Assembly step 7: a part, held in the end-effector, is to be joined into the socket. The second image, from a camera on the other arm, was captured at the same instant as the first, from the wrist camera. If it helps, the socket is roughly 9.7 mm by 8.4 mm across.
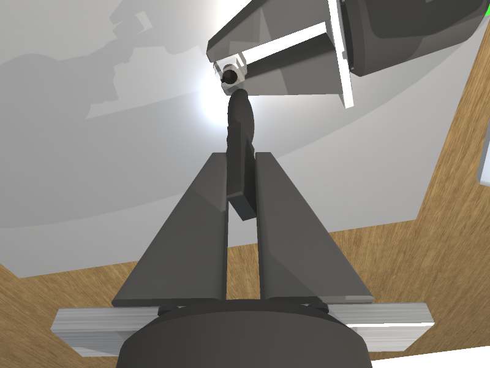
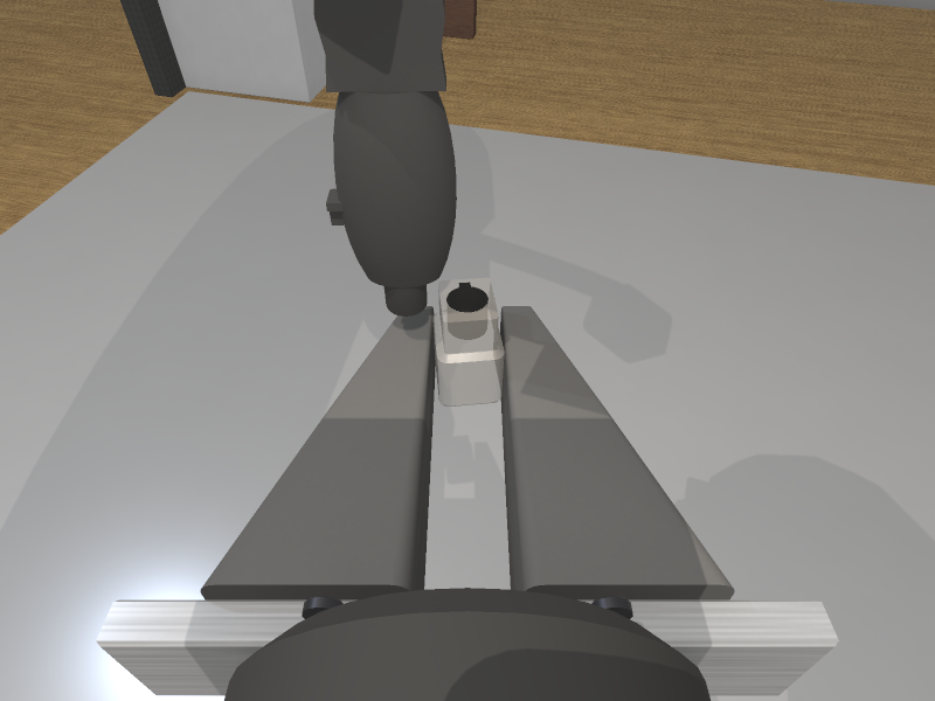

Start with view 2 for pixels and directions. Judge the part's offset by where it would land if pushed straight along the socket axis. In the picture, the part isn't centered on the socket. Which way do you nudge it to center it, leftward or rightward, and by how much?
Rightward, 12.1 mm

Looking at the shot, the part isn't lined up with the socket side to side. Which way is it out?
Left

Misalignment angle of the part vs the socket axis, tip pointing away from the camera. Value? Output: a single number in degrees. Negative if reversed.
0

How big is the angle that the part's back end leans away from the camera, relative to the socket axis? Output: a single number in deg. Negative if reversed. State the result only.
0

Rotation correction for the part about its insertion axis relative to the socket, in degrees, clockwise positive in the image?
-4
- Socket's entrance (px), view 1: (229, 77)
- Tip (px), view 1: (240, 94)
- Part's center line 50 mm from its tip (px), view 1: (241, 149)
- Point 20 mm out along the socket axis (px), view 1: (229, 95)
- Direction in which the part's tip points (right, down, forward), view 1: [-0.02, -0.70, 0.71]
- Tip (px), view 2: (406, 303)
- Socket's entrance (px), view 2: (467, 299)
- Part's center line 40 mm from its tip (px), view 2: (389, 96)
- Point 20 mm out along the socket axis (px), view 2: (467, 210)
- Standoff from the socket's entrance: 0.2 mm
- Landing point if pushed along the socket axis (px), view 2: (406, 304)
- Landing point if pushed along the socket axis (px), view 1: (240, 94)

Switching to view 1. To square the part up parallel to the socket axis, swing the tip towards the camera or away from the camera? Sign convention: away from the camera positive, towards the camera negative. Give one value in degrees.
0
